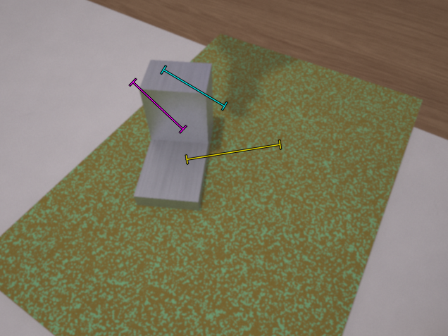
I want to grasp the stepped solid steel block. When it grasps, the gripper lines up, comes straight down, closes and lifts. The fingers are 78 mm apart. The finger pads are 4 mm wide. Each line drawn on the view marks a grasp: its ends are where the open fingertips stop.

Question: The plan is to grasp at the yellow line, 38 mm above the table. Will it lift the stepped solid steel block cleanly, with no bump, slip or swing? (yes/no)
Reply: no
